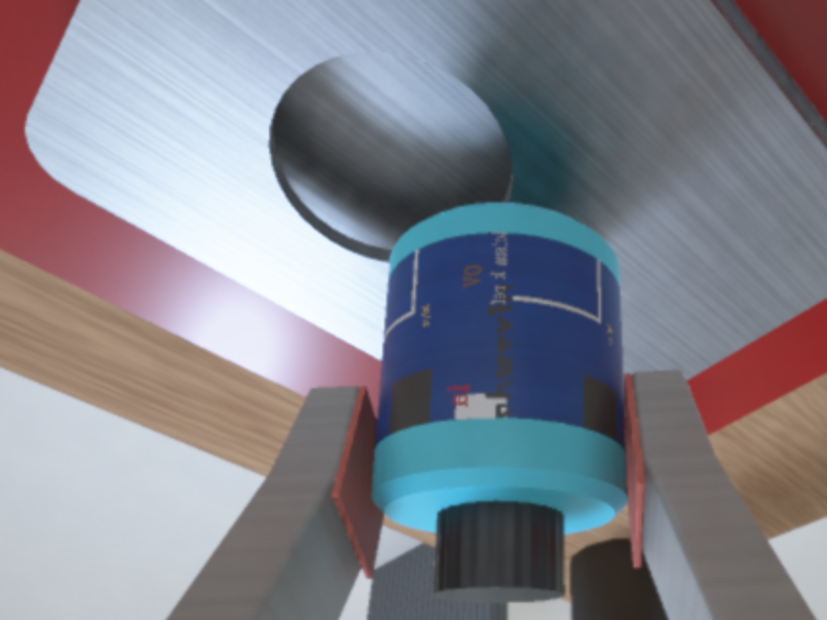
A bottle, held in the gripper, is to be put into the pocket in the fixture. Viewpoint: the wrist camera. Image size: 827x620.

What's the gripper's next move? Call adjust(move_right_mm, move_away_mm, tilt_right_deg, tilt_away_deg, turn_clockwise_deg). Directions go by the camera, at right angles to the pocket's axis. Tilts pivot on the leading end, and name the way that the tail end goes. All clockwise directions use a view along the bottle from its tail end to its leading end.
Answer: adjust(-20.2, -6.7, -2, -17, 0)

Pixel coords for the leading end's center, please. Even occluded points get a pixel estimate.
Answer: (505, 265)

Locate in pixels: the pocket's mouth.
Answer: (393, 172)

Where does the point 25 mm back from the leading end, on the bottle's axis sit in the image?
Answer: (503, 401)

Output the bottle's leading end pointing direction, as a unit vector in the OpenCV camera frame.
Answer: [0.00, -0.95, 0.32]

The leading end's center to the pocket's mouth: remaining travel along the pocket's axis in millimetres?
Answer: 12.2 mm

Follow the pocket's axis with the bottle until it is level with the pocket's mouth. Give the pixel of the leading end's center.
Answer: (506, 220)

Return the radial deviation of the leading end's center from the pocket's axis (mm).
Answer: 21.2
